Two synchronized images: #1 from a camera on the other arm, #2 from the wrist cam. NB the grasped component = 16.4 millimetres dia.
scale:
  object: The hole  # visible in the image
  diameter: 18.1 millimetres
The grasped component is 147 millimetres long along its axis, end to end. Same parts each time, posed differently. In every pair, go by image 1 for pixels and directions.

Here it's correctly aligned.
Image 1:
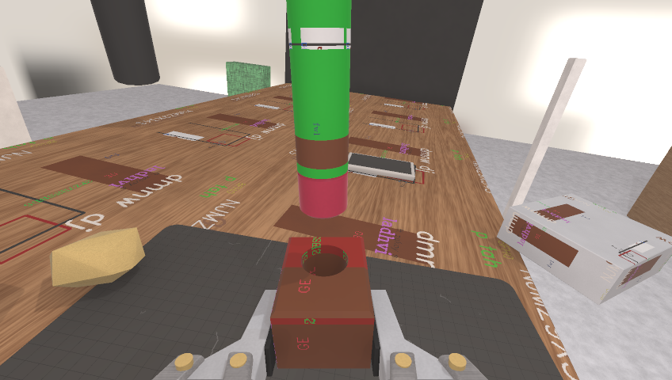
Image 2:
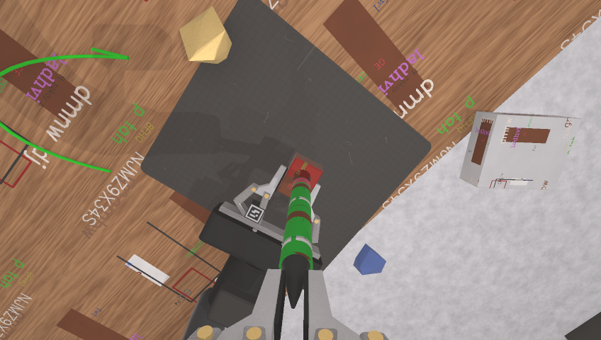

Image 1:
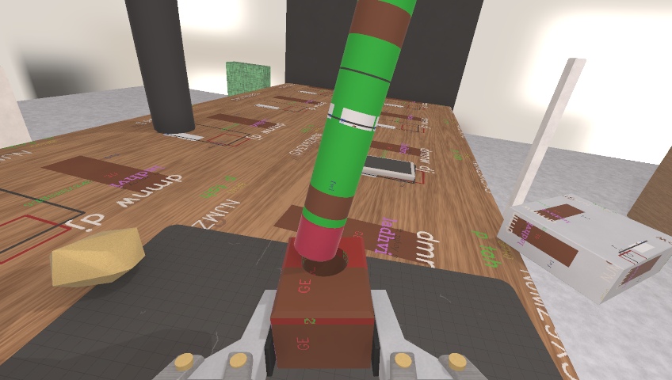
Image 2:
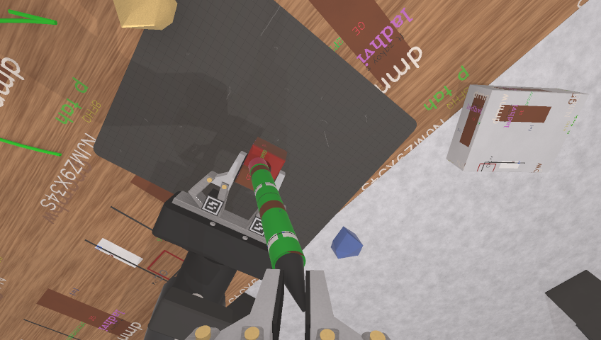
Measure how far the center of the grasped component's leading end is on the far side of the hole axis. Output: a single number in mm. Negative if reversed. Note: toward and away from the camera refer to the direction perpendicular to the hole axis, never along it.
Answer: 2.4
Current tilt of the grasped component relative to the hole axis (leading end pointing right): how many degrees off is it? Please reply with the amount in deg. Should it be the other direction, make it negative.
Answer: -16
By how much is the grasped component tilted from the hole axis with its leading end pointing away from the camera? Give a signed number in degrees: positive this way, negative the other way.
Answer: -6
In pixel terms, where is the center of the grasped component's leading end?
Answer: (314, 250)
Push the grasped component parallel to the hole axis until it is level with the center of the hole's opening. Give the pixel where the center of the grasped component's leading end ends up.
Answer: (314, 255)

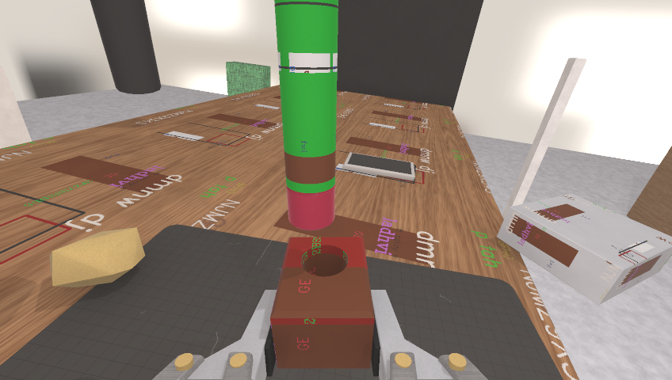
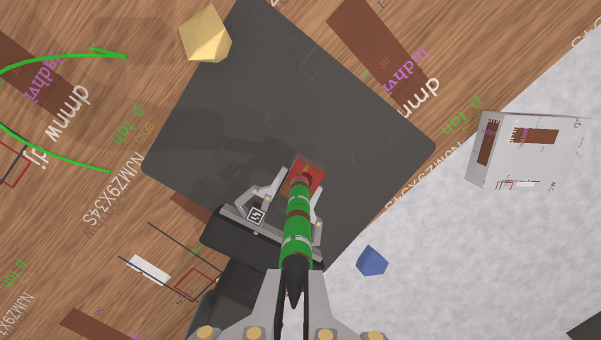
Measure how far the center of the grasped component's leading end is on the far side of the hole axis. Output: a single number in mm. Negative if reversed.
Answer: 1.6
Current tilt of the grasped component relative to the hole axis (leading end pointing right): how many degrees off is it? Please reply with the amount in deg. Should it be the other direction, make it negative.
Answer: -1
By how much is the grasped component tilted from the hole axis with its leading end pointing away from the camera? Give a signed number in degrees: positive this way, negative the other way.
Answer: 0
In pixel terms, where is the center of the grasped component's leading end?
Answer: (311, 219)
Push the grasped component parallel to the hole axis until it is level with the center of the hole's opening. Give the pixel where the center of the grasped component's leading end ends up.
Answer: (313, 257)

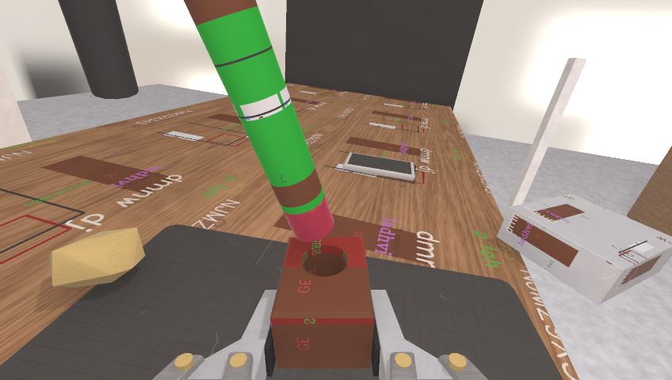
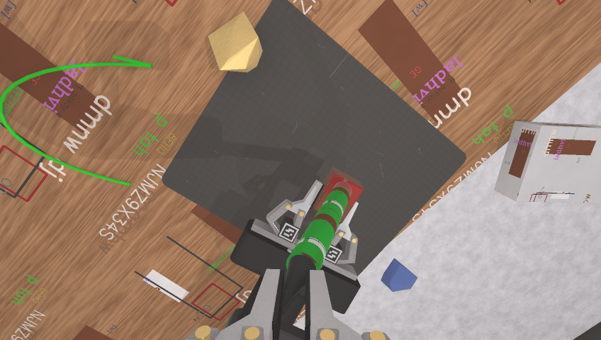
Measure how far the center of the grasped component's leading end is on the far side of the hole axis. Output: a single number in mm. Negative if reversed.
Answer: 8.3
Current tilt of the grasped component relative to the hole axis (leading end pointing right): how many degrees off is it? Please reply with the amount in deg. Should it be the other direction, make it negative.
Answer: 16
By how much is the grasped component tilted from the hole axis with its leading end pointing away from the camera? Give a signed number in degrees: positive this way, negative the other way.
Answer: 6
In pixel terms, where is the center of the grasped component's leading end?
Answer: (314, 228)
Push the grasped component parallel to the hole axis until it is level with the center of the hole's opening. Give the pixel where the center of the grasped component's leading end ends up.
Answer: (315, 246)
